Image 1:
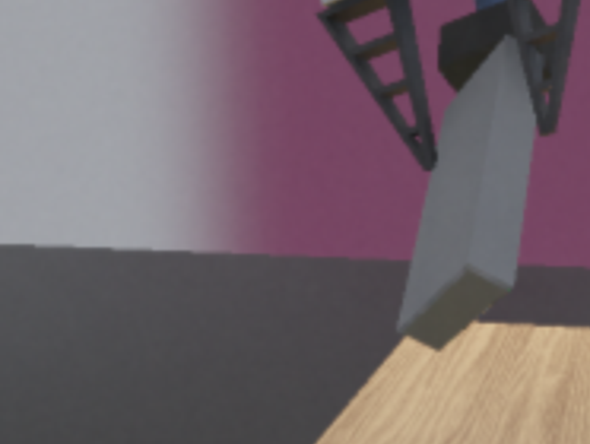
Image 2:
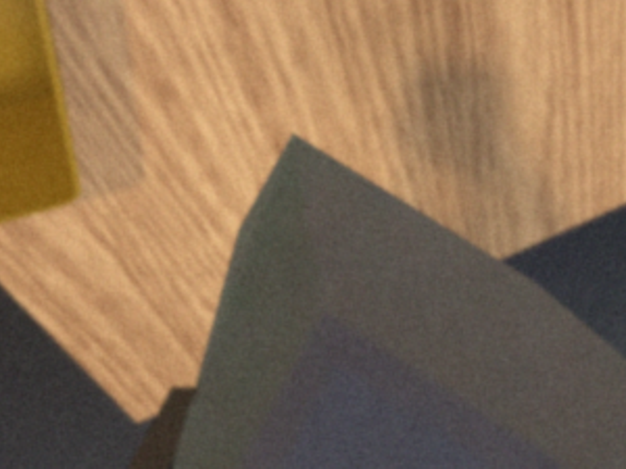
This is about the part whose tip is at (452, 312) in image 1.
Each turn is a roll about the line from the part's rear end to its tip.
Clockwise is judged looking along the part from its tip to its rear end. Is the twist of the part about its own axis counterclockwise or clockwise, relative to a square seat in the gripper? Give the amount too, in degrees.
31 degrees counterclockwise
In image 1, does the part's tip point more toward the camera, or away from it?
Toward
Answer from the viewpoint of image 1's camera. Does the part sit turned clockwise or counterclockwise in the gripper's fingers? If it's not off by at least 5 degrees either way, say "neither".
Counterclockwise
